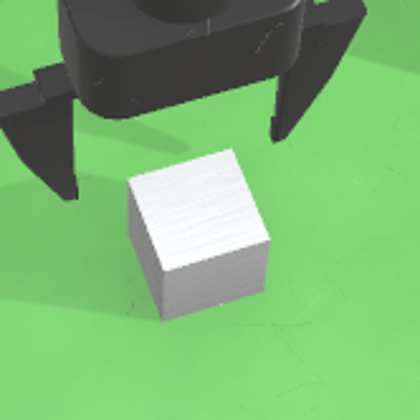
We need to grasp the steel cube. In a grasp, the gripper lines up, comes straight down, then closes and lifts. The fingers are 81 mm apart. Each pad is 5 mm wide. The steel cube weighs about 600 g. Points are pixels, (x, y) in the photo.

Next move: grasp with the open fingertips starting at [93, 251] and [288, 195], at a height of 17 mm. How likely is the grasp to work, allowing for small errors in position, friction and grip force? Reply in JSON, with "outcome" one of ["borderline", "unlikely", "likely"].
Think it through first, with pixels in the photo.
Way in: clear.
The fingers overlap it by 26 mm from their tips.
Width at the pads: 42 mm
Once gripped, the pads press on it head-on.
Weight: about 600 g
Center of mass: [196, 236], 9 mm horizontally from the middle of where it's gripped
The pads can hold that.
Answer: {"outcome": "likely"}
